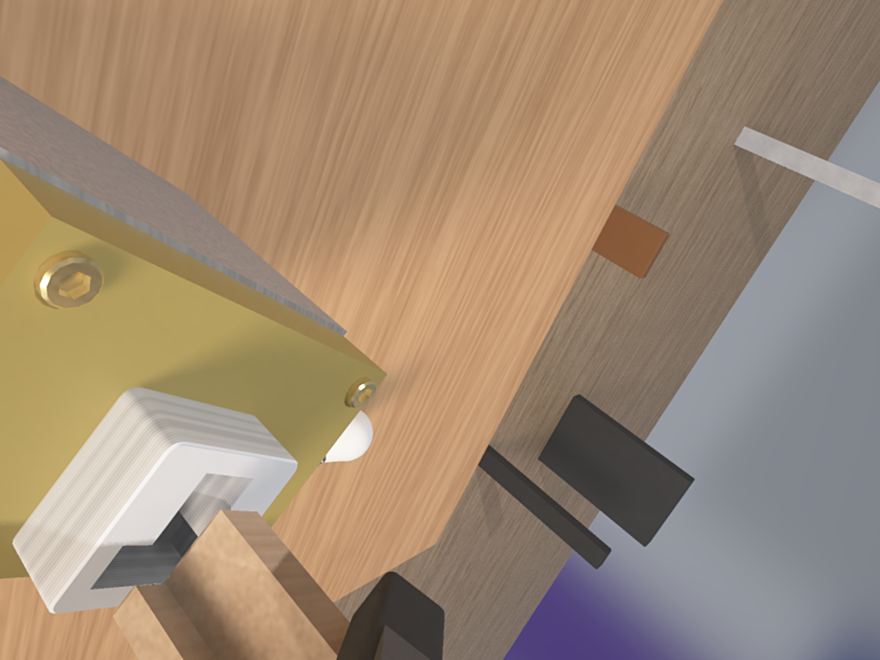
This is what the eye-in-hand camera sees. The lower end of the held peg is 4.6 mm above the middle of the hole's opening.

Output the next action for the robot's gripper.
Move the held peg 1.0 mm right. Then guide it straight in.

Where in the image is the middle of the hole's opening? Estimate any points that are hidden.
x=189, y=530

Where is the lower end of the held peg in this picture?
x=198, y=555

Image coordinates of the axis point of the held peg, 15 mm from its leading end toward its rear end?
x=258, y=636

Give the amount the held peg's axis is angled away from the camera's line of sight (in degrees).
61°

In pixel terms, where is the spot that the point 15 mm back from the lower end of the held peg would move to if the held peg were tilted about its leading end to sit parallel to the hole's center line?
x=258, y=636

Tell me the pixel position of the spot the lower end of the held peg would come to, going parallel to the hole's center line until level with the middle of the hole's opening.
x=182, y=533

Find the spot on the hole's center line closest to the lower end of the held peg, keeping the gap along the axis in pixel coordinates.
x=206, y=552
